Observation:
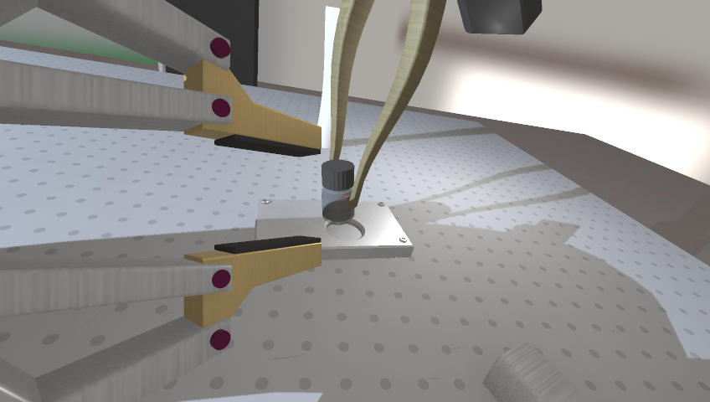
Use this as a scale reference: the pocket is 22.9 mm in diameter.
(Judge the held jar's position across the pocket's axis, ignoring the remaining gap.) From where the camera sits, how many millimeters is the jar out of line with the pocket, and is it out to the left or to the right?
4.9 mm, to the left
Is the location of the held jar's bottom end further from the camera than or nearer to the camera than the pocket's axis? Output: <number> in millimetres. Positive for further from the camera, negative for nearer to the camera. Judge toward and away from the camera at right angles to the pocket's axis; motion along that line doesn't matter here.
+8.4
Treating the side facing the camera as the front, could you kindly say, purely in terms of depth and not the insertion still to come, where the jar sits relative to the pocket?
Behind it
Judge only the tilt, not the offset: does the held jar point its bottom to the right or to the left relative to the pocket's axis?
Right
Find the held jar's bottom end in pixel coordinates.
[338, 217]
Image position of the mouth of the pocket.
[344, 228]
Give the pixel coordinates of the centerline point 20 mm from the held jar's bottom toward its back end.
[338, 189]
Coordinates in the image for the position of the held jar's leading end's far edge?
[339, 211]
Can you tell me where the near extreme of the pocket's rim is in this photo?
[342, 238]
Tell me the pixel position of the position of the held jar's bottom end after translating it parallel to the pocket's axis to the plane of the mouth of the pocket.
[338, 219]
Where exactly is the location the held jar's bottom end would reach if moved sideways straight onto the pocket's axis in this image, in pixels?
[345, 226]
